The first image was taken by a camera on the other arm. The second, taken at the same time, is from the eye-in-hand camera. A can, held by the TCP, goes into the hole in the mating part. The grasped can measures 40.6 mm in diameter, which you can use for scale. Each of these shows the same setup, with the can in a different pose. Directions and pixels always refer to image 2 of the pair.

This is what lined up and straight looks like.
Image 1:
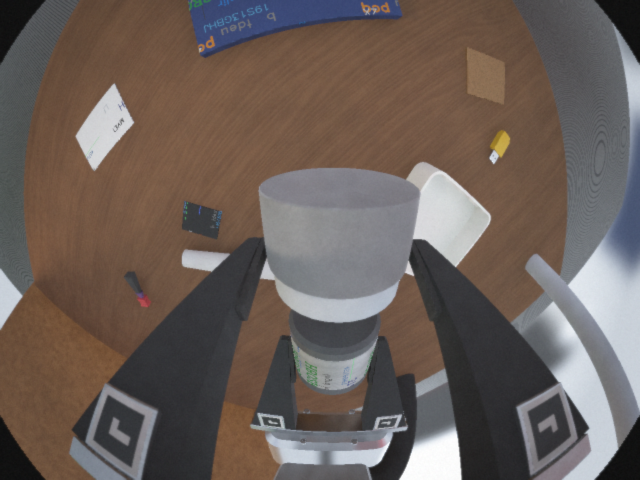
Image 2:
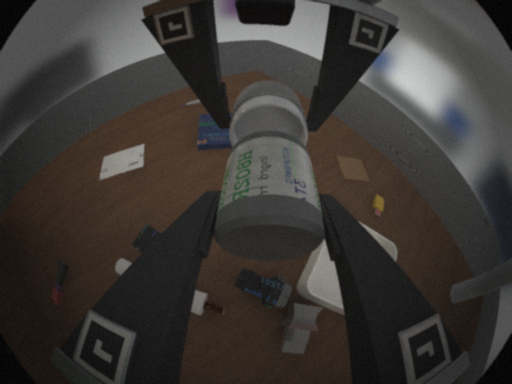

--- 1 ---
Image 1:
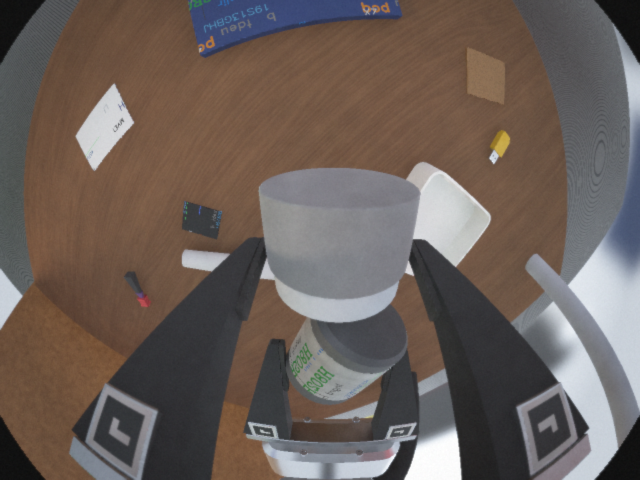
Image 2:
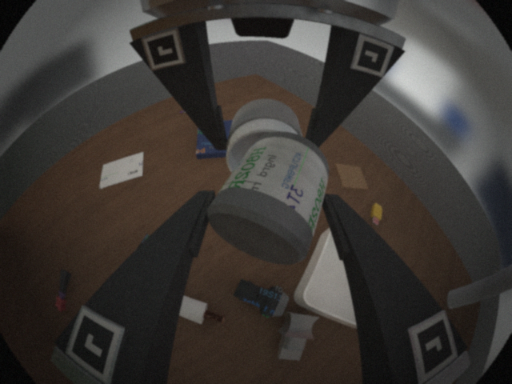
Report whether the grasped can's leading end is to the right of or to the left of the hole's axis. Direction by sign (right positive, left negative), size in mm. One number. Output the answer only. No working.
13

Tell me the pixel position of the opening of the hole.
(265, 162)

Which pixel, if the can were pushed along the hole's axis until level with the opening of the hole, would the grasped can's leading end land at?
(287, 149)

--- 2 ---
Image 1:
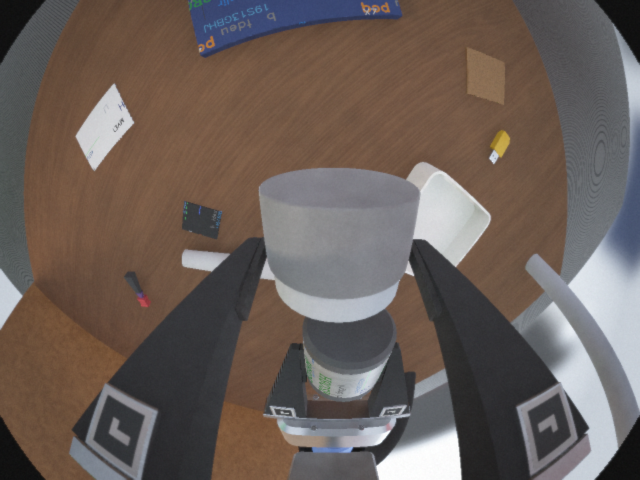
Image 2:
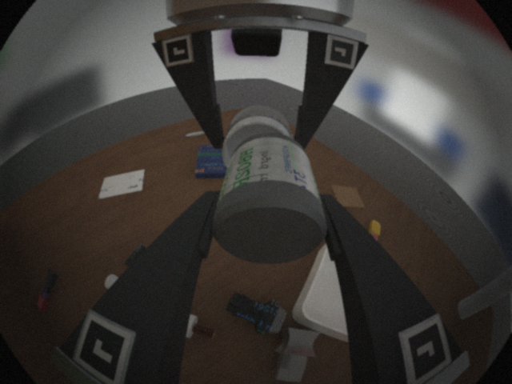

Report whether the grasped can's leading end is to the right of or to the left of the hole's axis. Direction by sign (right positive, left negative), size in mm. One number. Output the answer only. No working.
7

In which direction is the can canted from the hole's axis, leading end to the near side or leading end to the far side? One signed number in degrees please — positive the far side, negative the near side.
-3

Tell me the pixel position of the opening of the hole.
(258, 156)

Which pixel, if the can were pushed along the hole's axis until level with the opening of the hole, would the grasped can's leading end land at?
(268, 148)

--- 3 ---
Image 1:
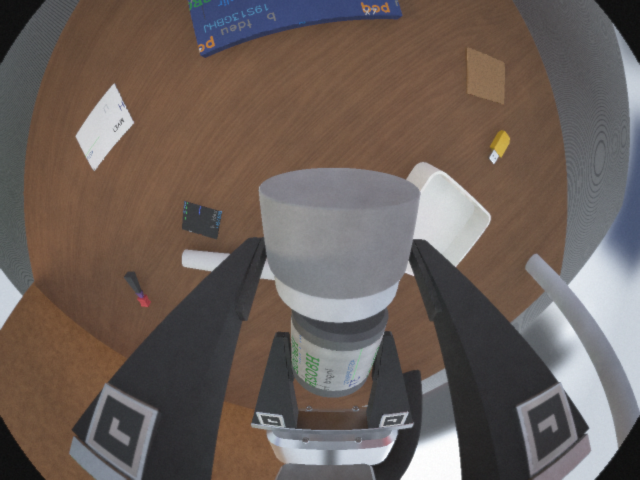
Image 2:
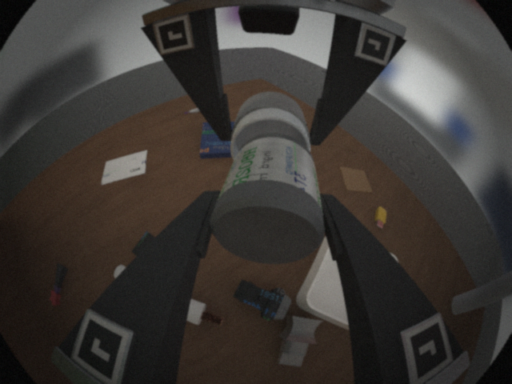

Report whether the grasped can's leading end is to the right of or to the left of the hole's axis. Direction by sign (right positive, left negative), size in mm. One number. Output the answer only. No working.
2

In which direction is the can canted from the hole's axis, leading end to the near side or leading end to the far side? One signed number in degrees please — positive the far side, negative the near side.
7

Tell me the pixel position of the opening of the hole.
(270, 152)

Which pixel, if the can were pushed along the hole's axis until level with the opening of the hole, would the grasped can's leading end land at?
(274, 151)

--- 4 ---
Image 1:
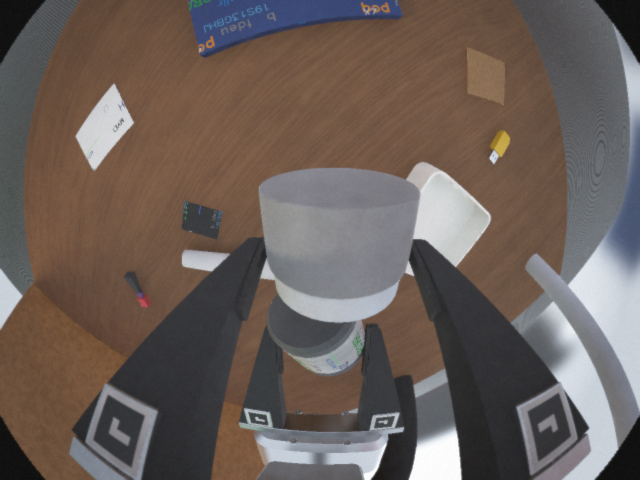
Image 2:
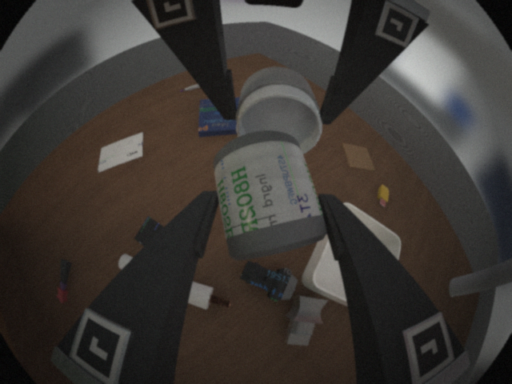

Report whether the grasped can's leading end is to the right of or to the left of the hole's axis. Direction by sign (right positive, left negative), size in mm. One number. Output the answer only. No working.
-12

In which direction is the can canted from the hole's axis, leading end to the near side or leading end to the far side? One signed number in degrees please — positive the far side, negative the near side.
-15

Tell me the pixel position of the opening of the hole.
(279, 132)

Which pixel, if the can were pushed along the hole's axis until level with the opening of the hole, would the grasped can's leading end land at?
(257, 131)

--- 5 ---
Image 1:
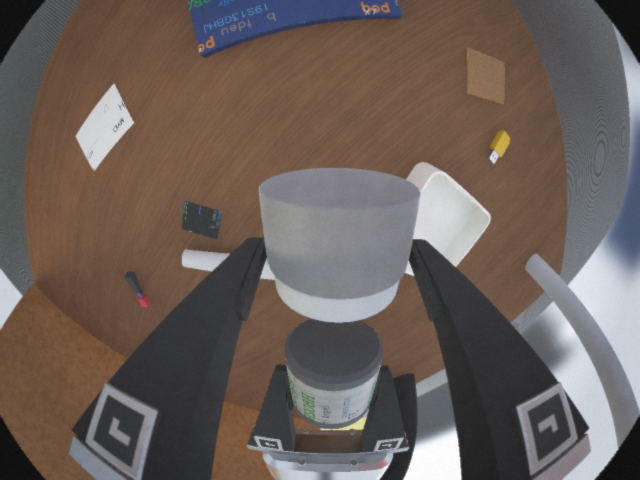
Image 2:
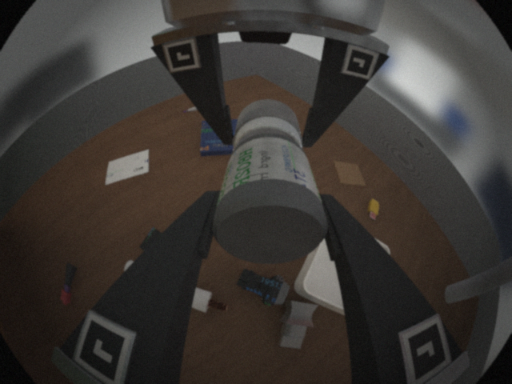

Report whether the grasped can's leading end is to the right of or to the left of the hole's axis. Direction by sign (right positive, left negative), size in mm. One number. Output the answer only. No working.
0

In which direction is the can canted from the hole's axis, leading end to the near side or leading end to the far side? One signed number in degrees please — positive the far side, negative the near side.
10

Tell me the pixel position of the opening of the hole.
(267, 155)

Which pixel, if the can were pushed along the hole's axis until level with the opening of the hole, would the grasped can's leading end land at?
(268, 140)
